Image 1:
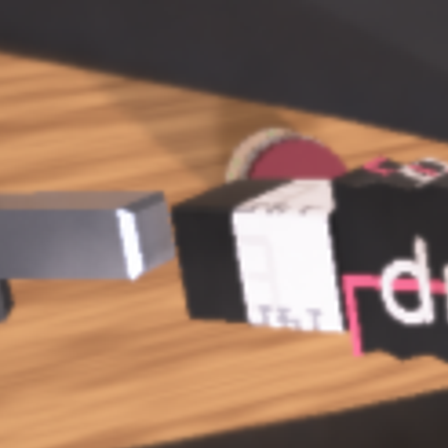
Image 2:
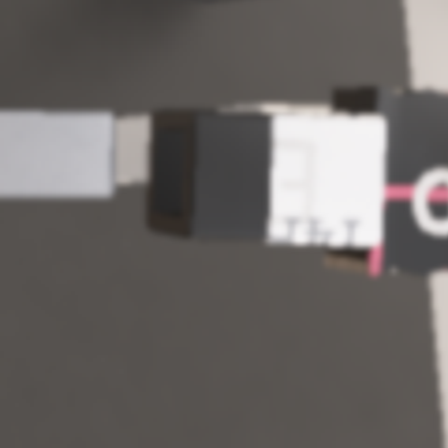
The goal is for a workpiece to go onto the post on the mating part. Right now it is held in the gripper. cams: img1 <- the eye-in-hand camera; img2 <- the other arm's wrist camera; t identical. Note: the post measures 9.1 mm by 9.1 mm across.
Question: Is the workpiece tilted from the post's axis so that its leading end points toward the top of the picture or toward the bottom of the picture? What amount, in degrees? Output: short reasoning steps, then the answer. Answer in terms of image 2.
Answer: Leading end at (168, 172)
30 mm back along its center line: (411, 180)
If it were straight, that would be at (401, 173)
The difference has a component of 6.8 px toward the bottom of the picture
At about 8.43 px/mm, that's 6.8 / 8.43 = 0.8 mm
Its tail end leans asin(0.8 / 30) = 2° that way, so its leading end points toward the top of the picture
Answer: 2° up
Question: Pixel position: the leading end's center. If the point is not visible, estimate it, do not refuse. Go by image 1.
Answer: (215, 246)
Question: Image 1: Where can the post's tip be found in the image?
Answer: (154, 234)
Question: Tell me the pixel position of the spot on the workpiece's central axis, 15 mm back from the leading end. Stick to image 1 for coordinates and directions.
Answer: (315, 252)
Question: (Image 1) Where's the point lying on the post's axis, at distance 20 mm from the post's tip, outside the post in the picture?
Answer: (292, 233)
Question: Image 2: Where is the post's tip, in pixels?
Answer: (104, 155)
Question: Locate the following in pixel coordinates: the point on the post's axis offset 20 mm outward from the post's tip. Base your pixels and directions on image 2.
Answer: (265, 156)
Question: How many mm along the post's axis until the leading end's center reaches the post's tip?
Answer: 8.1 mm
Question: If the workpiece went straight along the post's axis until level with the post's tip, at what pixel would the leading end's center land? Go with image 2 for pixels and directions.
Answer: (101, 171)
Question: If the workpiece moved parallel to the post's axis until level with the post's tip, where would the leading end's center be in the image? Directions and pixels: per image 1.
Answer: (160, 246)
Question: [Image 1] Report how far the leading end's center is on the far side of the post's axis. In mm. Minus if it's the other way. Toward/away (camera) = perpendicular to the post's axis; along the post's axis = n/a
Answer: 1.2
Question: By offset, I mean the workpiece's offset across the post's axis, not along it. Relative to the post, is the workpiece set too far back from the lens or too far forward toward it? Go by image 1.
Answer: Too far back from the lens, 1.2 mm.
